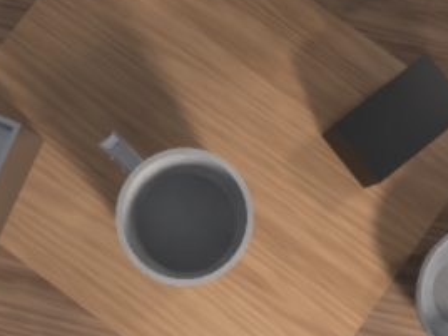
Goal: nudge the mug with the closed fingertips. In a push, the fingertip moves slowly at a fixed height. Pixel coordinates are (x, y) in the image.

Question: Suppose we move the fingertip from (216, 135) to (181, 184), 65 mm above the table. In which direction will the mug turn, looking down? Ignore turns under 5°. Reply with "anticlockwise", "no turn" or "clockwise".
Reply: anticlockwise
